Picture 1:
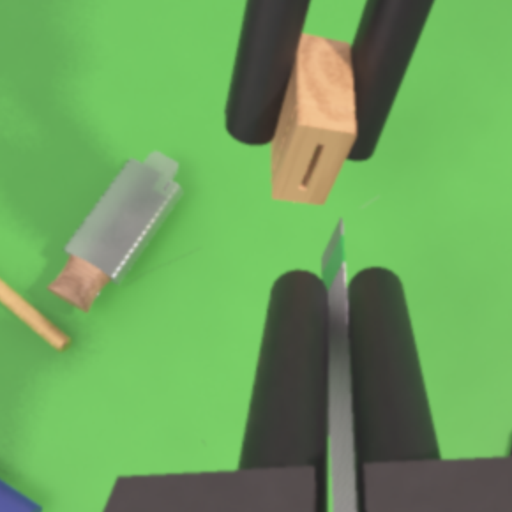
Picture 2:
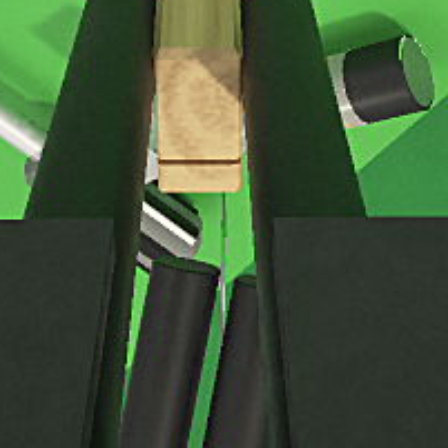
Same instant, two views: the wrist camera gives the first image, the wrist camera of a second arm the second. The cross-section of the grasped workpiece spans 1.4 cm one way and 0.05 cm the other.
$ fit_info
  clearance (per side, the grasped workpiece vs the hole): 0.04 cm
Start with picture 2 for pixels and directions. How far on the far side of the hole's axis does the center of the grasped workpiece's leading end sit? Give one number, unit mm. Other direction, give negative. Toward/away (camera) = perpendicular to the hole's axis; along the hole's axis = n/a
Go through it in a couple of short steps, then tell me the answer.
Picture 2: leading end at (224, 207), hole at (199, 134)
Picture 1: leading end at (331, 238), hole at (311, 168)
Let g be the gap along the axis, d the offset away from picture 2's camera, and s the offset to the right in picture 2
s ≈ 3.7 mm
In picture 2 it looks 11.7 mm out along the axis: 0.77 g - 0.64 d + 0.01 s = 11.7
In picture 1 it looks 13.7 mm out along the axis: 0.81 g + 0.57 d + 0.15 s = 13.7
Solving: g = 15.7 mm, d = 0.7 mm
Answer: 0.7
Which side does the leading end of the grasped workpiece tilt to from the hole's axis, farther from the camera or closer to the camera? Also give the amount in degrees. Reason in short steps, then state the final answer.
Leading end at (224, 207)
20 mm back along its center line: (222, 299)
If it were straight, that would be at (223, 293)
The difference has a component of 6.2 px closer to the camera
At about 4.54 px/mm, that's 6.2 / 4.54 = 1.4 mm
Its back end leans asin(1.4 / 20) = 4° that way, so its leading end points farther from the camera
Answer: 4° farther
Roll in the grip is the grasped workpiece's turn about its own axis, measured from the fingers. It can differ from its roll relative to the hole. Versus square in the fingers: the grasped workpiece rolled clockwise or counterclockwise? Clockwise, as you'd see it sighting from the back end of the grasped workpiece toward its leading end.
Clockwise
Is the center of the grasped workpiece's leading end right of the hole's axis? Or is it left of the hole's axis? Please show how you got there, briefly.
Leading end at (224, 207), hole at (199, 134)
Gap along the axis ≈ 15.8 mm
Pushed straight in, it lands at (224, 131)
Its miss has a component of 24.5 px right
Scale that way ≈ 6.62 px/mm
Offset = 24.5 / 6.62 = 3.7 mm
Answer: Right
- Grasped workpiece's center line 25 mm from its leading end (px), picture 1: (337, 352)
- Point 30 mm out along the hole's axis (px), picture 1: (315, 300)
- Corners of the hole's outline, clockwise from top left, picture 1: (317, 145), (324, 146), (306, 189), (299, 188)
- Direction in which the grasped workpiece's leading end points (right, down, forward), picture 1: [-0.08, -0.87, 0.49]
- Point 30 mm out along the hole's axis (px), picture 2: (201, 272)
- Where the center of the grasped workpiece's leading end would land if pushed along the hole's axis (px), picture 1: (328, 172)
